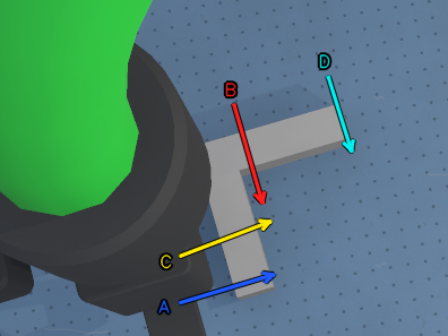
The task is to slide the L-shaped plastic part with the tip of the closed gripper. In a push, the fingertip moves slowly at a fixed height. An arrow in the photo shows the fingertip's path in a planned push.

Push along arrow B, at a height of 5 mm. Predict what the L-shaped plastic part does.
It slides along with almost no turn.
